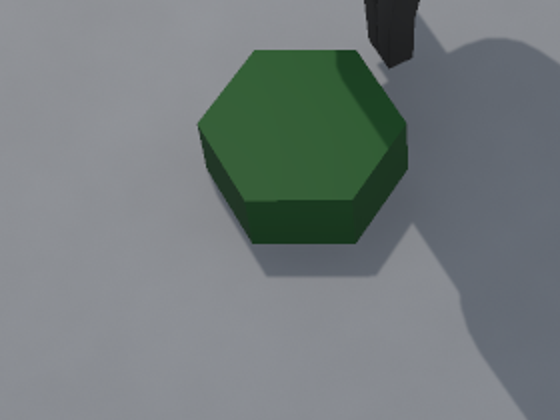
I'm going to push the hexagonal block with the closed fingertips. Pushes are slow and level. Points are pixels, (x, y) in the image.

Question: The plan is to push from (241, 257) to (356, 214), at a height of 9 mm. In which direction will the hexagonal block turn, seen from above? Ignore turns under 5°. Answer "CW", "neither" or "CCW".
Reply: CCW
